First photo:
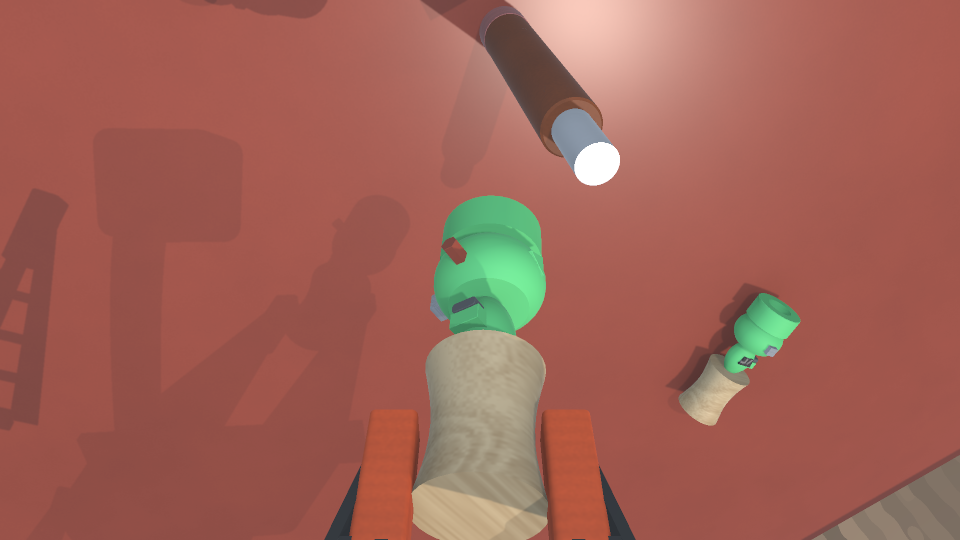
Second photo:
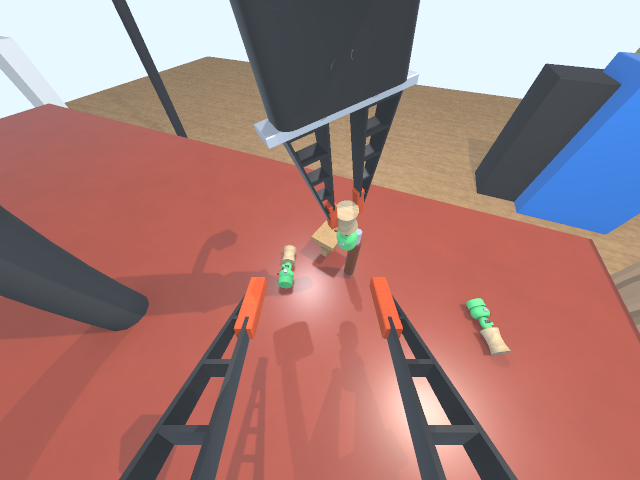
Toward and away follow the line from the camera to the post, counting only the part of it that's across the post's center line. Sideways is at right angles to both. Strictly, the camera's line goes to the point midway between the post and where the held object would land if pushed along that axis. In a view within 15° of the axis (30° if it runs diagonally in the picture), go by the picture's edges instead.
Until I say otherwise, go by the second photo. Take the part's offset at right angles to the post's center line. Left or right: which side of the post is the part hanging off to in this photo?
left

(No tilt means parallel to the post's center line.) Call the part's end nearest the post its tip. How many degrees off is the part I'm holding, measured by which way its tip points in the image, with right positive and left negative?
4°

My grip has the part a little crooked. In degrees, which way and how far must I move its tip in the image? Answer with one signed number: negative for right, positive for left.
4°

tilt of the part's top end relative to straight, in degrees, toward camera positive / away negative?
+14°

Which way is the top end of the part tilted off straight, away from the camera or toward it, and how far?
Toward the camera, 14 degrees

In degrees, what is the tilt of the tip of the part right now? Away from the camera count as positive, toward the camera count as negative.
+14°

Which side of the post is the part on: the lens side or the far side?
the lens side

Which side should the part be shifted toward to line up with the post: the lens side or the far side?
the far side
